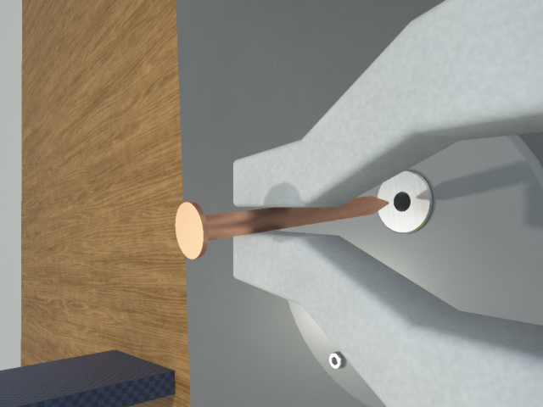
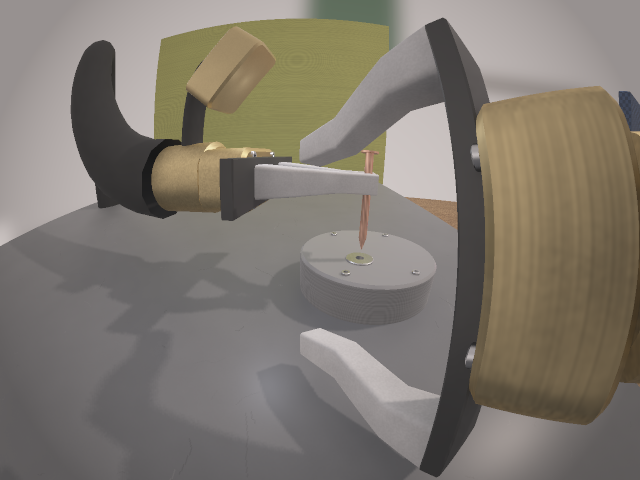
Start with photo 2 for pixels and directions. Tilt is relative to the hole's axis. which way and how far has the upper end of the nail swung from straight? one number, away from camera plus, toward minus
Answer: +6°
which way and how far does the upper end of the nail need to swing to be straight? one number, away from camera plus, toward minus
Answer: -6°
